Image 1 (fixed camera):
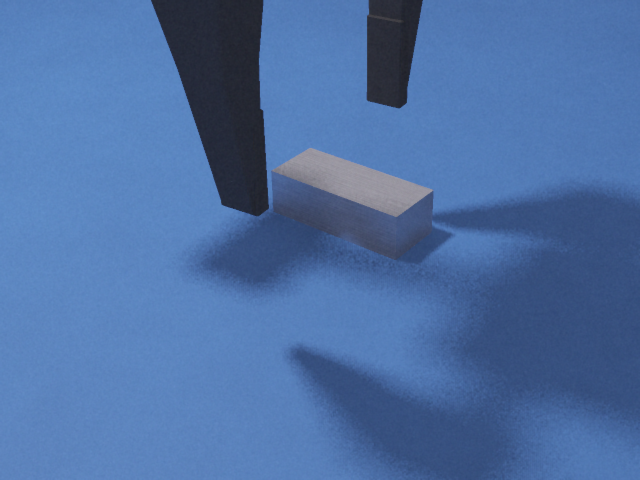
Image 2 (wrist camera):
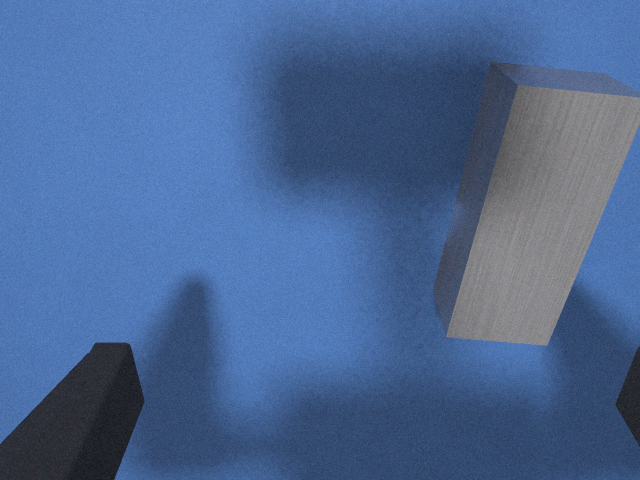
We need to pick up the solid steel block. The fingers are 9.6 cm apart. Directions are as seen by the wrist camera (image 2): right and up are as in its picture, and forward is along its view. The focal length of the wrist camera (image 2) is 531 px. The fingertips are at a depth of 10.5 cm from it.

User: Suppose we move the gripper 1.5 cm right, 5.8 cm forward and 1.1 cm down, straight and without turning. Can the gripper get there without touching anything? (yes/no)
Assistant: yes

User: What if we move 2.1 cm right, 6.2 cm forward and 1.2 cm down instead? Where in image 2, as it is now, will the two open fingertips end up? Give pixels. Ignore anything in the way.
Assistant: [273, 360] and [578, 361]

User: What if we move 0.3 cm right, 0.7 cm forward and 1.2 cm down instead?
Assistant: [164, 420] and [618, 423]

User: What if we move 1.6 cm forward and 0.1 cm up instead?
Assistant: [162, 352] and [584, 355]

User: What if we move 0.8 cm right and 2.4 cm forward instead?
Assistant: [203, 348] and [599, 350]
